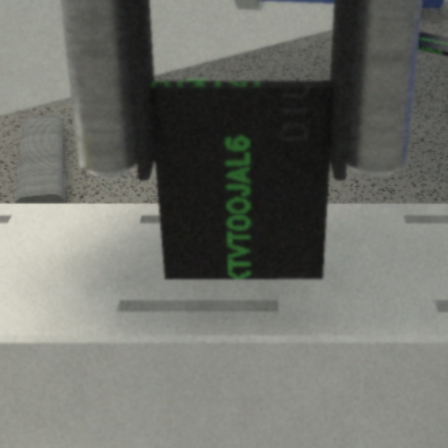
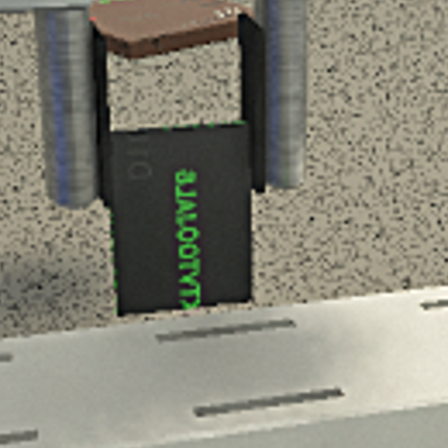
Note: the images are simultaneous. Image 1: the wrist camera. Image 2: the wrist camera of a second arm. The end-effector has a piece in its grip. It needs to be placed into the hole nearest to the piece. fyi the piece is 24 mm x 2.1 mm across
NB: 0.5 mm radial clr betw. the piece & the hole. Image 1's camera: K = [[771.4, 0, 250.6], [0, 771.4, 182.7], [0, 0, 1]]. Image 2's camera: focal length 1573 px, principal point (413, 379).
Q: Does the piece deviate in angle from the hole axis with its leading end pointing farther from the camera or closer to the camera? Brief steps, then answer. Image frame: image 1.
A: Leading end at (243, 276)
30 mm back along its center line: (241, 97)
If it were straight, that would be at (243, 89)
The difference has a component of 7.1 px closer to the camera
At about 2.59 px/mm, that's 7.1 / 2.59 = 2.7 mm
Its top leans asin(2.7 / 30) = 5° that way, so its leading end points farther from the camera
Answer: farther
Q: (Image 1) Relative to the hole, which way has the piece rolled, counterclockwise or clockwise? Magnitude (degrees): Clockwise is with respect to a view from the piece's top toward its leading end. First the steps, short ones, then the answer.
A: Across its leading end, its midline runs from (165, 276) to (322, 275)
Matched to the hole, that would run from (165, 276) to (322, 275)
So it's rolled about 0°
Answer: 0°
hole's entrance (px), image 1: (198, 305)
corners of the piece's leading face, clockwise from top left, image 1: (165, 272), (322, 271), (323, 280), (164, 280)
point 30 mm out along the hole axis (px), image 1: (191, 127)
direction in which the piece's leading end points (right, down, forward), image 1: [0.00, 0.85, 0.53]
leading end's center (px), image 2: (185, 307)
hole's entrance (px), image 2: (226, 330)
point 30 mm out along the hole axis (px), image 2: (223, 170)
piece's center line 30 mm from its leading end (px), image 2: (178, 138)
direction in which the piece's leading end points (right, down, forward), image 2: [-0.01, 0.92, 0.39]
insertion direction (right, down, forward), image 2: [-0.04, 0.88, 0.47]
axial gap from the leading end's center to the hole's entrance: 5.4 mm
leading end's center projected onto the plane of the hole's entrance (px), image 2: (186, 335)
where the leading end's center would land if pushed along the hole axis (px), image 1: (244, 305)
